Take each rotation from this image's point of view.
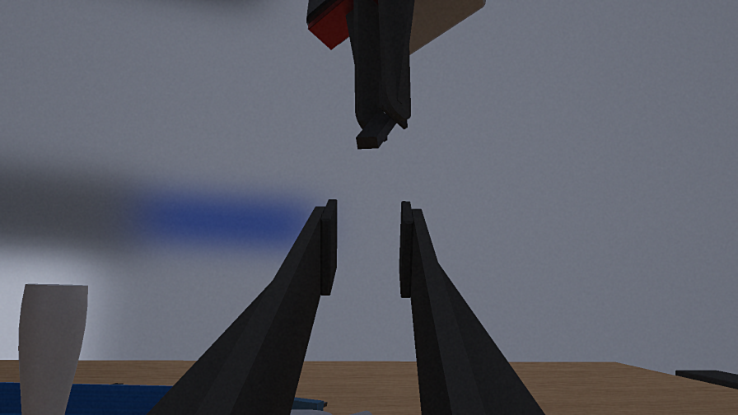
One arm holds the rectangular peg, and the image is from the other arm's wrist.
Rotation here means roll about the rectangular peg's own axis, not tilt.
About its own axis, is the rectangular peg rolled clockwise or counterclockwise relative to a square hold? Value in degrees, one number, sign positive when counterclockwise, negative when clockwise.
-28.9
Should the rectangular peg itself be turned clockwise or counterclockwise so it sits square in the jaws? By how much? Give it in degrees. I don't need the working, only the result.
28.9 degrees counterclockwise
